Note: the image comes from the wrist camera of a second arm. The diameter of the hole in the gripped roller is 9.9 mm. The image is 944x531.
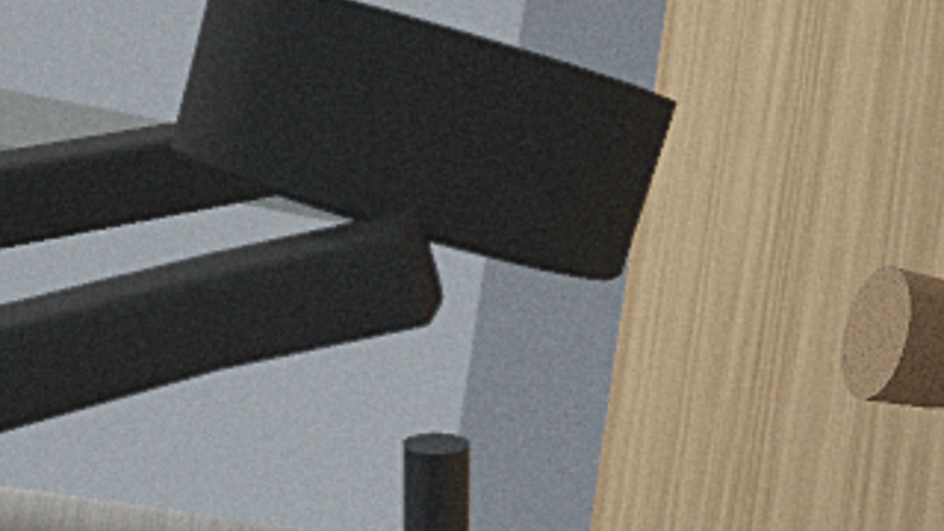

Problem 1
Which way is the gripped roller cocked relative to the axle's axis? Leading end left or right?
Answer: Left
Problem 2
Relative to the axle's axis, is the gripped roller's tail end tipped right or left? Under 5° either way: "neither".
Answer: Right
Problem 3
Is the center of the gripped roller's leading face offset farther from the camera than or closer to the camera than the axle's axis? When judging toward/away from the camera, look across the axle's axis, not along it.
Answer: Closer
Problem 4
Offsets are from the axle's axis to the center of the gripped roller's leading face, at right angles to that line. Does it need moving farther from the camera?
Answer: Yes.
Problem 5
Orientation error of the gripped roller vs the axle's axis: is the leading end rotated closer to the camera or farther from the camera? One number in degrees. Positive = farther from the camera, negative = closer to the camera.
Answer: -6
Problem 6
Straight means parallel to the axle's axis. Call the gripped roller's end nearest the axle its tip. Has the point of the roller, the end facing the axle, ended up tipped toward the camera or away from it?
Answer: Toward the camera
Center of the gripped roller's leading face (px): (394, 214)
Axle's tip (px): (436, 443)
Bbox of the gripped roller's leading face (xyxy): [170, 149, 617, 283]
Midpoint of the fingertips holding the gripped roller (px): (484, 170)
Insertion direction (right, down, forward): [0.02, 0.95, 0.32]
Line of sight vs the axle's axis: 72°
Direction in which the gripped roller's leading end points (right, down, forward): [-0.27, 0.94, 0.23]
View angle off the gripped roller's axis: 86°
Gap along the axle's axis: 28.2 mm
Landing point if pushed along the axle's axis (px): (396, 461)
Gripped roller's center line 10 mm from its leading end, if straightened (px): (394, 120)
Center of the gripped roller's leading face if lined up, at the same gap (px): (437, 203)
